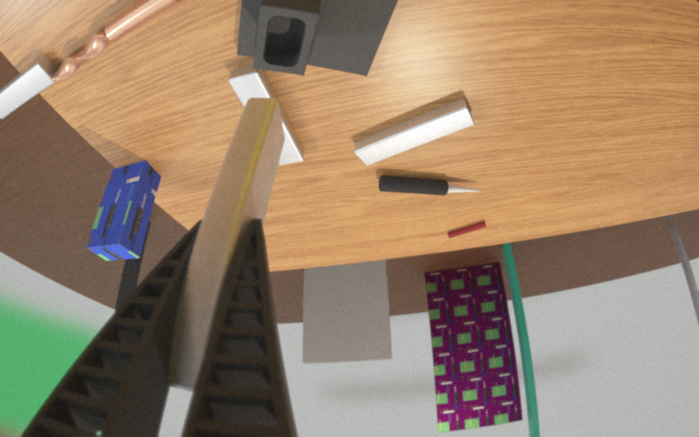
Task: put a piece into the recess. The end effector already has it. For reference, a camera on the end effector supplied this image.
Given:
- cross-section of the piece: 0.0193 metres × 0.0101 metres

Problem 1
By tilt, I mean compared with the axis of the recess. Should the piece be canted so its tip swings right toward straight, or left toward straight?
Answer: Left
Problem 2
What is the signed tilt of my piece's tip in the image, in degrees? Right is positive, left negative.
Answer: 6°
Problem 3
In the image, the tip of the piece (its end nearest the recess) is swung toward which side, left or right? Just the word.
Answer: right
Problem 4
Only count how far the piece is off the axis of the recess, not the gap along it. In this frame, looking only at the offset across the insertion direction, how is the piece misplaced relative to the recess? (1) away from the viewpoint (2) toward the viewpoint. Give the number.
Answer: 1
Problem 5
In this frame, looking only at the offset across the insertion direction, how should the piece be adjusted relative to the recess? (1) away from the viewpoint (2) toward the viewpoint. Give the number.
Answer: 2
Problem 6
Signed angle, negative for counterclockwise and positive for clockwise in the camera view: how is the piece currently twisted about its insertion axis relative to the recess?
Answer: -15°
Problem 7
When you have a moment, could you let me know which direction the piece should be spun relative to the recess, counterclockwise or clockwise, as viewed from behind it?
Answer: Clockwise
